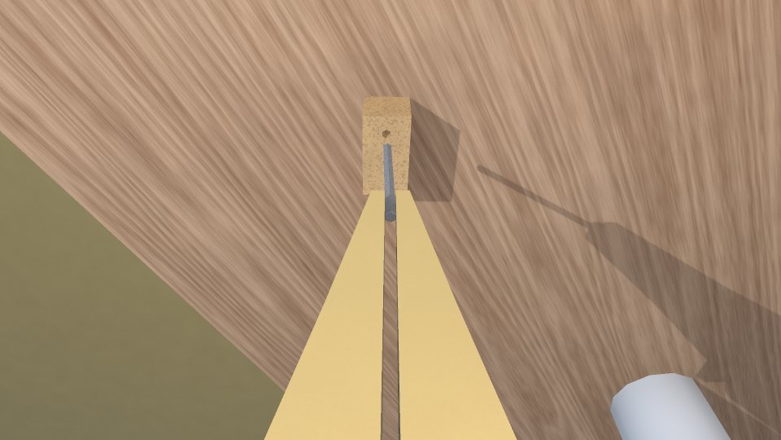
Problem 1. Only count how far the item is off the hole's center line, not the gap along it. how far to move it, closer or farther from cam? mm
farther, 4 mm
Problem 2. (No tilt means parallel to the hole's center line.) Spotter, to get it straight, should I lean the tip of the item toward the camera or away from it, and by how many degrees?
Toward the camera, 7.8°
